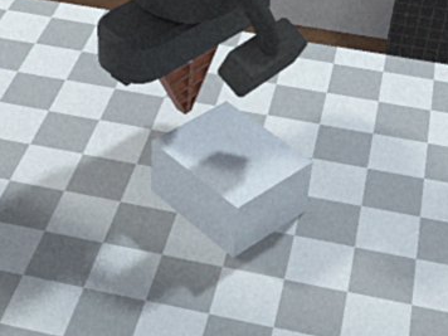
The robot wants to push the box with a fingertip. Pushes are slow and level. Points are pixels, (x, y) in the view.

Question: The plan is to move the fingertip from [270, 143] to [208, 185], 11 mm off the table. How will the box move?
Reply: It slides, and turns counterclockwise by about 30° (seen from above).
